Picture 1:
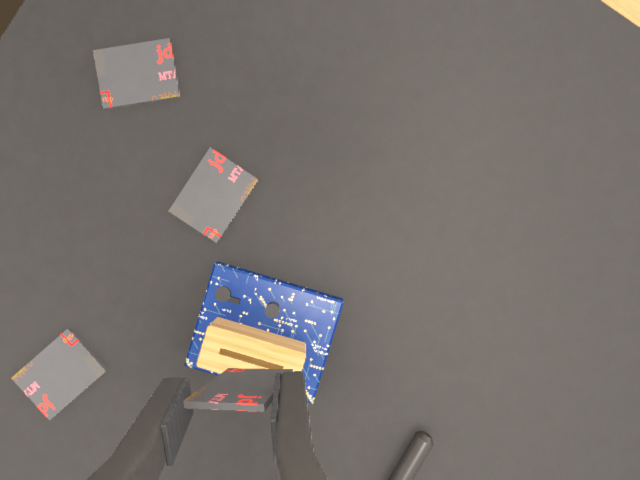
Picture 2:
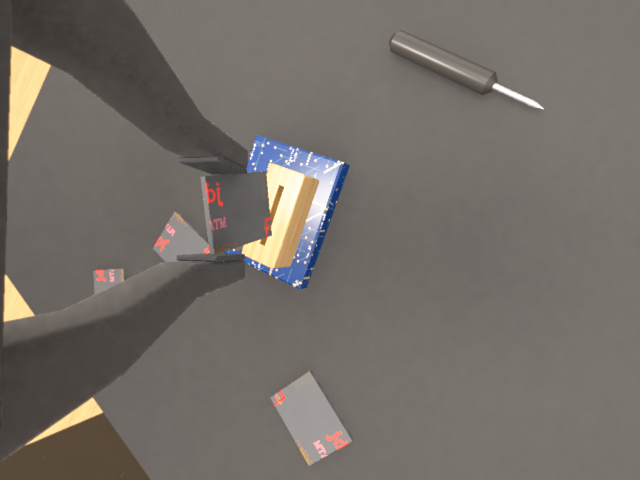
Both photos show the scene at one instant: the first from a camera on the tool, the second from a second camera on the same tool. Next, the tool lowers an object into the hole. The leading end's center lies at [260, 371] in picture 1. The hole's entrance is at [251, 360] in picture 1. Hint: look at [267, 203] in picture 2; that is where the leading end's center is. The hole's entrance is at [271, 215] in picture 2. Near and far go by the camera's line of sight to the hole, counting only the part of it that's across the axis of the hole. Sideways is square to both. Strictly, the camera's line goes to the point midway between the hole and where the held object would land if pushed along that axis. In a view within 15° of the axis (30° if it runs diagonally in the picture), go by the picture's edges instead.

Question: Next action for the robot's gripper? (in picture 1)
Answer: Tilt the object's tail end 12° right, pivoting on its leading end. Twist it 20° clockwise, as seen from its tail end. Shift the object 4 mm left. Then push it straight in.
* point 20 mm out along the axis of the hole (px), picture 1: [242, 381]
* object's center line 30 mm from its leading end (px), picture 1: [225, 403]
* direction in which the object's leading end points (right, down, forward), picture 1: [0.21, 0.02, 0.98]
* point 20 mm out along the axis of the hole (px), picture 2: [241, 212]
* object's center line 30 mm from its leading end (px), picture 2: [211, 215]
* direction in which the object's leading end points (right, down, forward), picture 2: [0.48, -0.19, 0.86]
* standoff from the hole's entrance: 7 mm
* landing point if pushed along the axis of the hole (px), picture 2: [276, 205]
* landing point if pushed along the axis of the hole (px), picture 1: [262, 364]

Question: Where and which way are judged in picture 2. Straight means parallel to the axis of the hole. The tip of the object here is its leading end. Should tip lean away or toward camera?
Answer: away

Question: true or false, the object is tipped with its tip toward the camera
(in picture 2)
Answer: true
